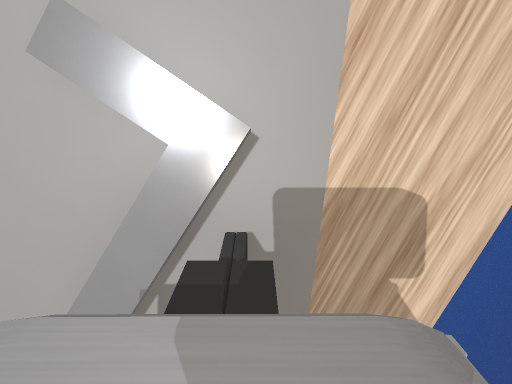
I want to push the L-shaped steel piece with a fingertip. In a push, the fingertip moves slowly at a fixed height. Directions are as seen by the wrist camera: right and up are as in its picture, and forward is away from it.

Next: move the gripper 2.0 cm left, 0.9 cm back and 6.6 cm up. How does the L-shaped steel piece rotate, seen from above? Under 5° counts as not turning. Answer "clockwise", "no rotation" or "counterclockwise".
counterclockwise

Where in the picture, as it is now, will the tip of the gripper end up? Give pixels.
[194, 116]

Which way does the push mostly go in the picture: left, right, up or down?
up

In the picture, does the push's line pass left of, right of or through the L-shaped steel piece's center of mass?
Right of it
